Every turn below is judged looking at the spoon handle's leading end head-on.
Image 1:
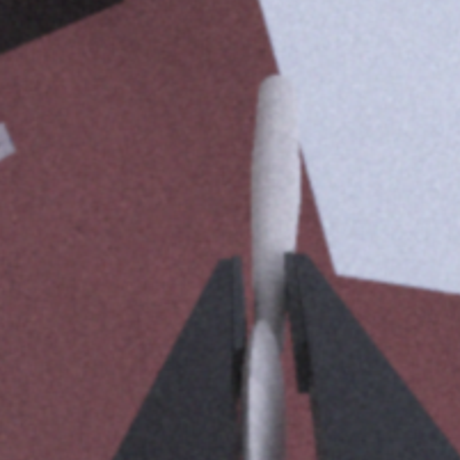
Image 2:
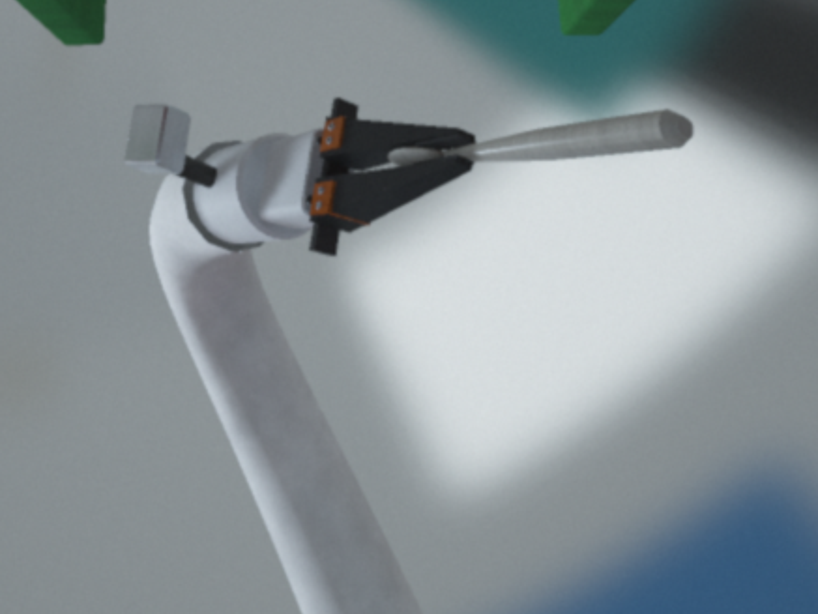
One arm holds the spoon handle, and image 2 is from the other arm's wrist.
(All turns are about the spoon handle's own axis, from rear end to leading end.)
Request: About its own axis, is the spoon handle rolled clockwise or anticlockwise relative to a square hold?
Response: clockwise

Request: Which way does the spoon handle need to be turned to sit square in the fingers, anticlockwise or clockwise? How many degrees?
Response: anticlockwise, 5.5°
